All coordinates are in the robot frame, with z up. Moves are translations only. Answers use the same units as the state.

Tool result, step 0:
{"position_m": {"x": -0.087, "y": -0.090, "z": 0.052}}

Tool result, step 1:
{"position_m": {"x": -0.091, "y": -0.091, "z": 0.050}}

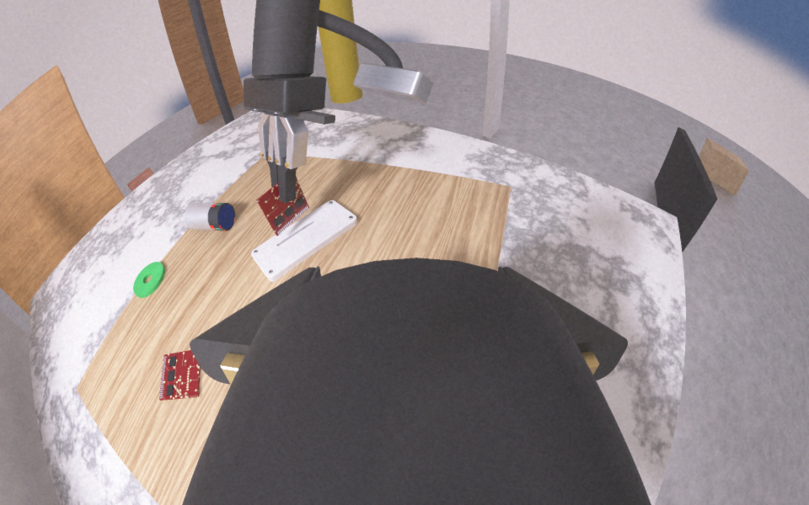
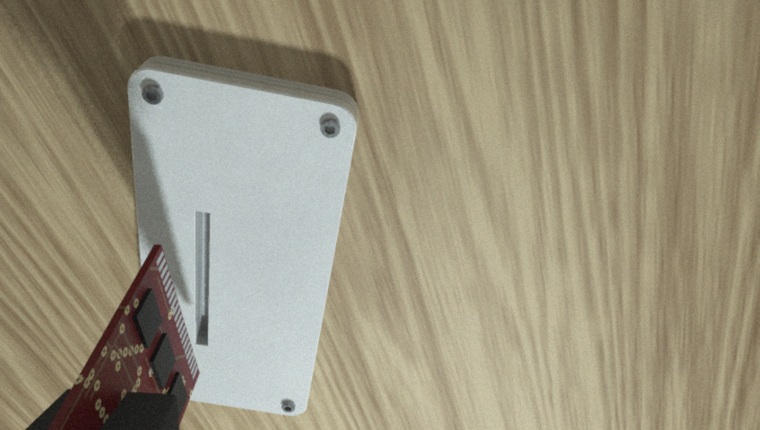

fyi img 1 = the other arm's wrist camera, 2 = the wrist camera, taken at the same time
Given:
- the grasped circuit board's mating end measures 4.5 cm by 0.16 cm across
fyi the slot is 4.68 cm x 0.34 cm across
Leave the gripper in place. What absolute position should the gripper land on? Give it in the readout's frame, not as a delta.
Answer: {"x": -0.091, "y": -0.091, "z": 0.050}
